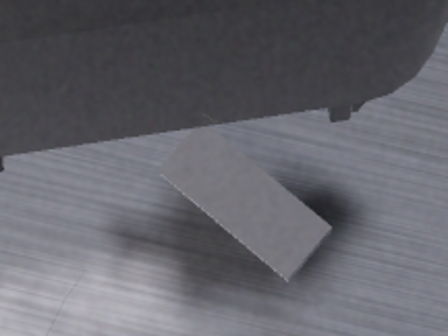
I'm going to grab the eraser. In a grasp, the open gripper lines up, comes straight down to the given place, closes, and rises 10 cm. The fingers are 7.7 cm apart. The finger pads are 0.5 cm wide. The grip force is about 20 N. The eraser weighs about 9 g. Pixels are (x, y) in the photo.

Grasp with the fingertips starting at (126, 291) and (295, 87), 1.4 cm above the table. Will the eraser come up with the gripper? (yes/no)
no
